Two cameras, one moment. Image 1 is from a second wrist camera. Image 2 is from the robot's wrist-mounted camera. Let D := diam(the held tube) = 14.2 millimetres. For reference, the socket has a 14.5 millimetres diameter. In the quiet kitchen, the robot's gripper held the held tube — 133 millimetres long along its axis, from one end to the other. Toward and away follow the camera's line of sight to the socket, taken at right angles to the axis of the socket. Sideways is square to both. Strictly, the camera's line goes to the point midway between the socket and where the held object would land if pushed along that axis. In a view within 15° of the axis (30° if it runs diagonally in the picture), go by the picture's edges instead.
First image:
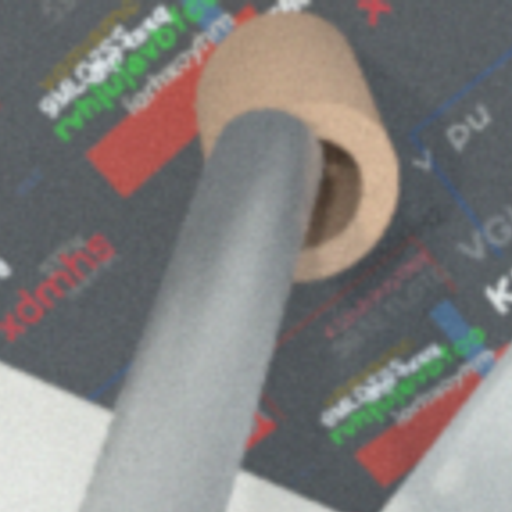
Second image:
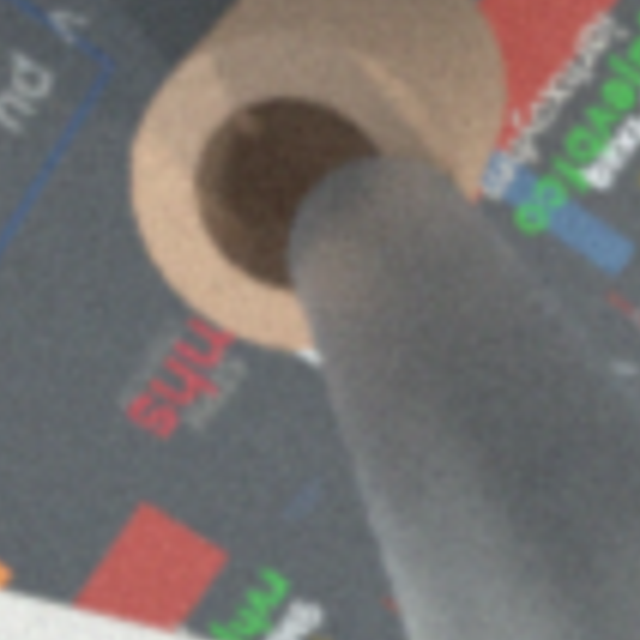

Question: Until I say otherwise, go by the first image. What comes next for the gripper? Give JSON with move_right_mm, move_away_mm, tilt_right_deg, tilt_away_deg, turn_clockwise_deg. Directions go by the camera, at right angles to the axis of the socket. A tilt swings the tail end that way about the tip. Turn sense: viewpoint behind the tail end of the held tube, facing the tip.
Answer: {"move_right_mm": 3.7, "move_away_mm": 6.8, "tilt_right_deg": 16, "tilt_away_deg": 0, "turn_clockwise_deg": 0}
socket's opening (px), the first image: (306, 195)
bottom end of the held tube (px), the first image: (266, 164)
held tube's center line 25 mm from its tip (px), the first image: (230, 273)
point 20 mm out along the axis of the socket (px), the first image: (328, 267)
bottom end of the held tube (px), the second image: (389, 256)
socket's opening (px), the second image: (295, 196)
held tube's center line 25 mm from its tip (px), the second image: (423, 317)
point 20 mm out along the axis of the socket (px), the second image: (240, 285)
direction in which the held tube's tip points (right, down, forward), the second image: [-0.24, -0.33, 0.91]
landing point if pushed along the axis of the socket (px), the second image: (393, 247)
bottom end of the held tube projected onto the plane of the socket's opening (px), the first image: (264, 157)

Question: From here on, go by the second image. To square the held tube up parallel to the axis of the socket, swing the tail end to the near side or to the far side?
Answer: far side

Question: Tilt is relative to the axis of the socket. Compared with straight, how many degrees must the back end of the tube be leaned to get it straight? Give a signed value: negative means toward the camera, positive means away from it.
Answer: +15°
